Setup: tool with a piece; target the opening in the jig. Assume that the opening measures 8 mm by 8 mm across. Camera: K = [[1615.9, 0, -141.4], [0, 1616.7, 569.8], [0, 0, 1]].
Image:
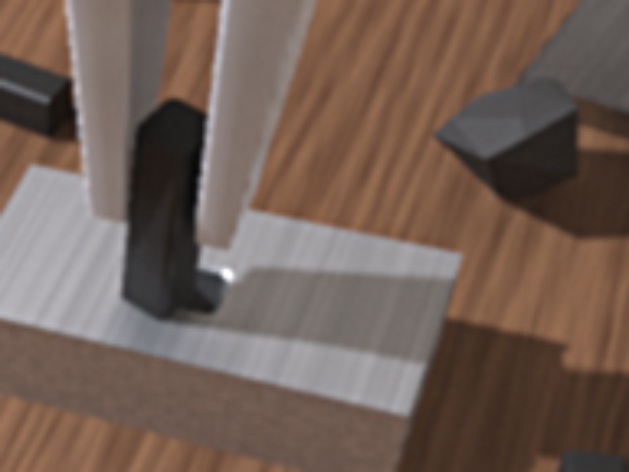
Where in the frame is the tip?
(157, 292)
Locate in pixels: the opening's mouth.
(192, 286)
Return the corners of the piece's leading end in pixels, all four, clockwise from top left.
(115, 295), (152, 261), (199, 289), (162, 324)
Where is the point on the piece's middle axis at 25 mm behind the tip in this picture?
(176, 142)
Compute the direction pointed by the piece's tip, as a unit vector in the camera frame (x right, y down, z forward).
[0.07, 0.53, 0.85]
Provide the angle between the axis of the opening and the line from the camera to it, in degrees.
48 deg
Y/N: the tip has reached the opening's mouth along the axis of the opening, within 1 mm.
yes
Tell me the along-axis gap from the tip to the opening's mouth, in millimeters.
0.6 mm
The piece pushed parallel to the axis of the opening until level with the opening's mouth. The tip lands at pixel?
(157, 296)
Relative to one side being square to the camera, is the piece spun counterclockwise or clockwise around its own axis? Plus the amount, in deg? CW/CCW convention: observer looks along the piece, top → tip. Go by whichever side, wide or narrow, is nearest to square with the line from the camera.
clockwise, 33 deg
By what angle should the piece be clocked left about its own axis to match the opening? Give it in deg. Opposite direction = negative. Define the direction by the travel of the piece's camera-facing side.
-20
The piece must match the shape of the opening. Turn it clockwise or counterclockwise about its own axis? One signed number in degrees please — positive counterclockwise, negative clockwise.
+20
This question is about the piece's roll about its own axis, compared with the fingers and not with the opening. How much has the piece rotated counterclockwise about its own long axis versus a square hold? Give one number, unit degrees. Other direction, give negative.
-20
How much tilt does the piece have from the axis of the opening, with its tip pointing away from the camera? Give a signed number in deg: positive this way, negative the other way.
+6
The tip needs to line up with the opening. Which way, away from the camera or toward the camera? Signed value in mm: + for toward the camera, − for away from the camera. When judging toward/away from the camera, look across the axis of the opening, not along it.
-2.1
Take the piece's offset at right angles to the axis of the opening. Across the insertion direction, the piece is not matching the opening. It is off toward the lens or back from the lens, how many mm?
Toward the lens, 2.1 mm.
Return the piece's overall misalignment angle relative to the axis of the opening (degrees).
7 deg
